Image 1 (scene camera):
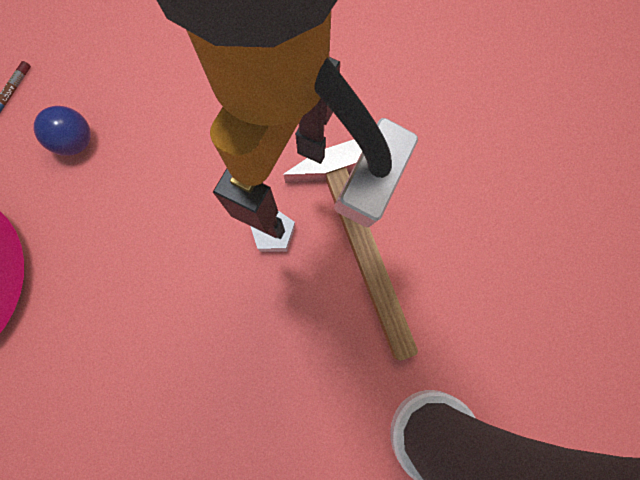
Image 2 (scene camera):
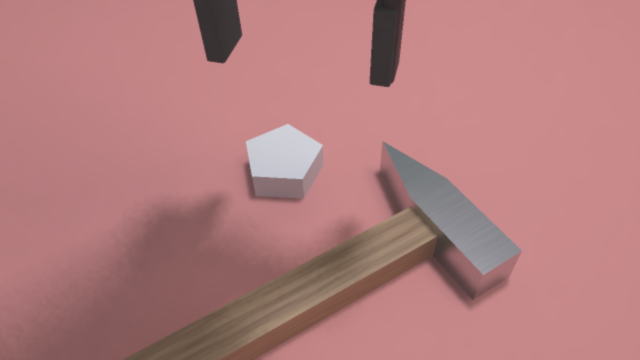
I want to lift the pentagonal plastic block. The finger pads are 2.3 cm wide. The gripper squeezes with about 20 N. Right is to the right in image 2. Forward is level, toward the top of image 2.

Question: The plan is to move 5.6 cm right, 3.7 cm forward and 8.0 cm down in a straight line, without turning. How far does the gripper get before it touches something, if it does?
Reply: All the way
